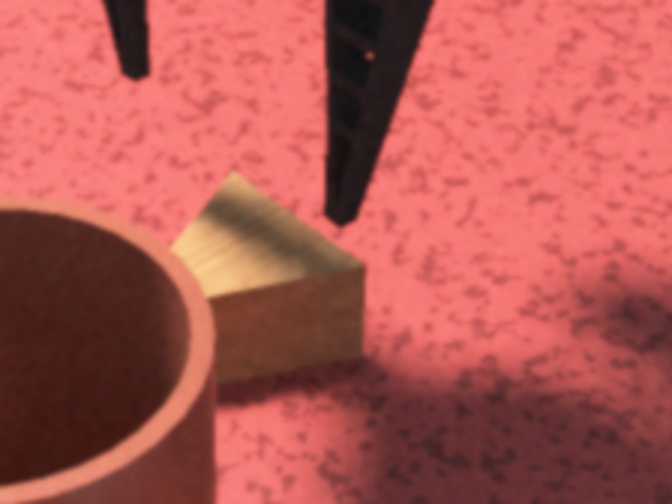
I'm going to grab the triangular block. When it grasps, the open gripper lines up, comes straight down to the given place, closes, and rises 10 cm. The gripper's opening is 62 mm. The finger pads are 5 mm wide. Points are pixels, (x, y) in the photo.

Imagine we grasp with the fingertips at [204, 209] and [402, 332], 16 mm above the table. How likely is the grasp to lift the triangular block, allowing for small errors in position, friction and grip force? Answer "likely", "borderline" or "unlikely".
borderline
